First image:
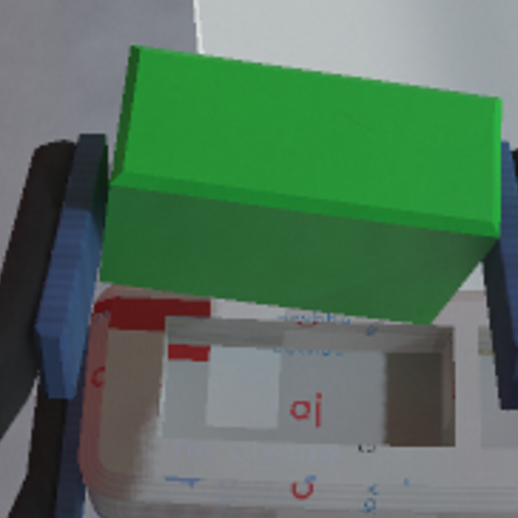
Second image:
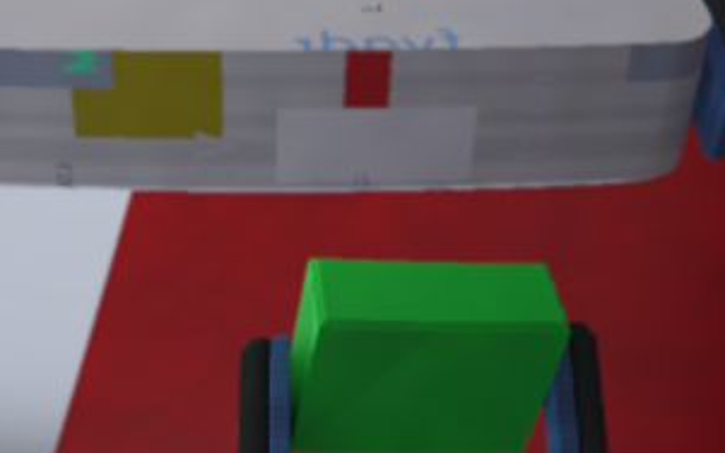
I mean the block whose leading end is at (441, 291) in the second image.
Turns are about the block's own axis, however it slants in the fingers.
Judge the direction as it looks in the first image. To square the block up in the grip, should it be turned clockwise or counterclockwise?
Counterclockwise
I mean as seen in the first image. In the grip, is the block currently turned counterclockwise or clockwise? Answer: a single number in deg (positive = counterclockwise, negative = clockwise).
-3
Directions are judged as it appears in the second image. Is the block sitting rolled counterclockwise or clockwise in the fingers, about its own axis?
Counterclockwise
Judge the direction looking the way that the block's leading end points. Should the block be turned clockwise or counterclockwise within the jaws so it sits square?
Counterclockwise
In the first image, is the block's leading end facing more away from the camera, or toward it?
Away
